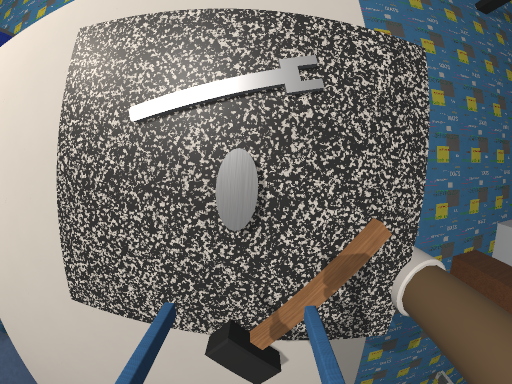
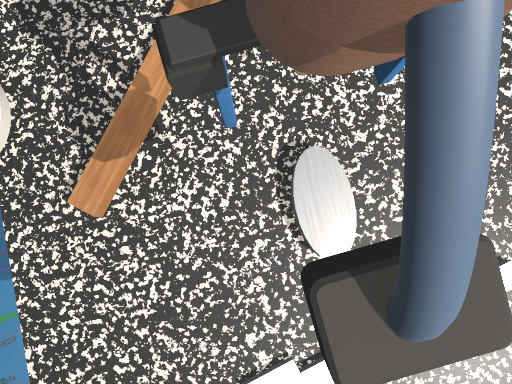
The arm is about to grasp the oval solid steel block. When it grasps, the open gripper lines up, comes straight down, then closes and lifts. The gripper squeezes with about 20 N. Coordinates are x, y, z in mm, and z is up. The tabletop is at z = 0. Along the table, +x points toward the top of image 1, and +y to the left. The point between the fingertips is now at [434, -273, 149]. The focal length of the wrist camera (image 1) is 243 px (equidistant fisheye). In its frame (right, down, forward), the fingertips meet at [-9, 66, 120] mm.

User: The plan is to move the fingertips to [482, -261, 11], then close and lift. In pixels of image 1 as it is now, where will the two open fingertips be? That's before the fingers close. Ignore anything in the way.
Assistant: [202, 192] and [270, 192]

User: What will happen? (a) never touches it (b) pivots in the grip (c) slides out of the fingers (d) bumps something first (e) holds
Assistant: e

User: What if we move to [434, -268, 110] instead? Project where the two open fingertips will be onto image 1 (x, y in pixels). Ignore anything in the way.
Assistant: [186, 279] and [287, 281]

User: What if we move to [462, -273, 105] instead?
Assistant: [190, 239] and [295, 240]
